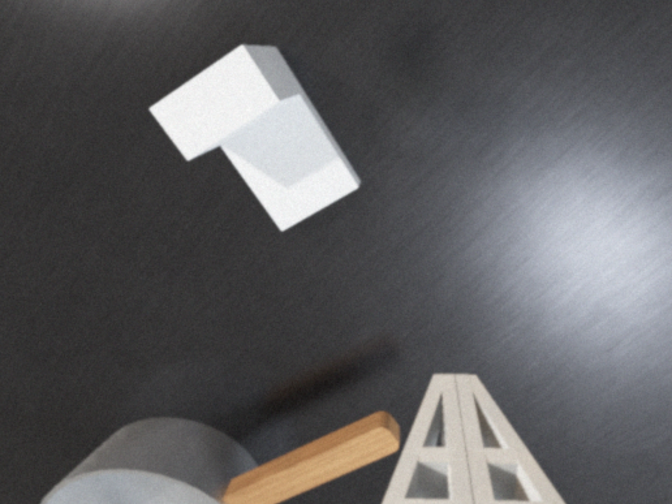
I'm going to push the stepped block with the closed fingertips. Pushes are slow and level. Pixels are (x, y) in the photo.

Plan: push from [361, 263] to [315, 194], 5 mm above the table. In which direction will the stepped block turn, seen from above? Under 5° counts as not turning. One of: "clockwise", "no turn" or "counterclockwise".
no turn
